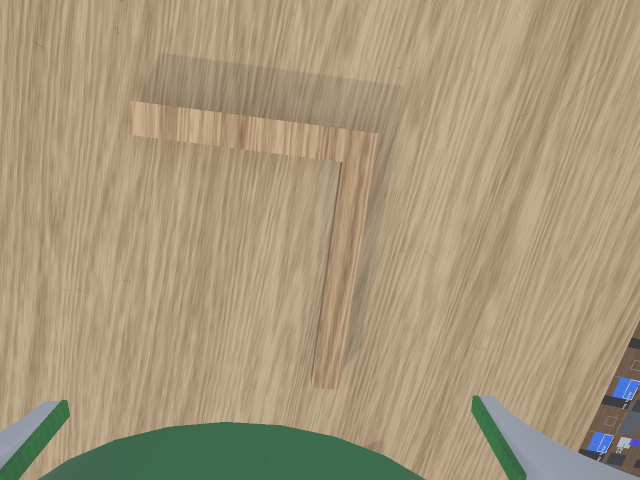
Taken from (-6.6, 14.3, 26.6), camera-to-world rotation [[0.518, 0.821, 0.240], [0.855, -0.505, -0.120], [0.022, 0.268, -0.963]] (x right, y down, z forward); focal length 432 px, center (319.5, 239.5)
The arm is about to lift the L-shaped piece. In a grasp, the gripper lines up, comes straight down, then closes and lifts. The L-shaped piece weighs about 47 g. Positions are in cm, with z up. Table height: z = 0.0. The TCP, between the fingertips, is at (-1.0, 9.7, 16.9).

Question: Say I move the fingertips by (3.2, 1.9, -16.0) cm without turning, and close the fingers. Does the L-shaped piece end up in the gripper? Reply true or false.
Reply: true

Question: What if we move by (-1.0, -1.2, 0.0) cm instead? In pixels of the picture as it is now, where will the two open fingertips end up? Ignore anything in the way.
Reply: (10, 400) and (415, 395)

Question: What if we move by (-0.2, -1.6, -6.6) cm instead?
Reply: (122, 320) and (377, 318)

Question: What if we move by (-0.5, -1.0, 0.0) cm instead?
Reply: (26, 412) and (429, 407)
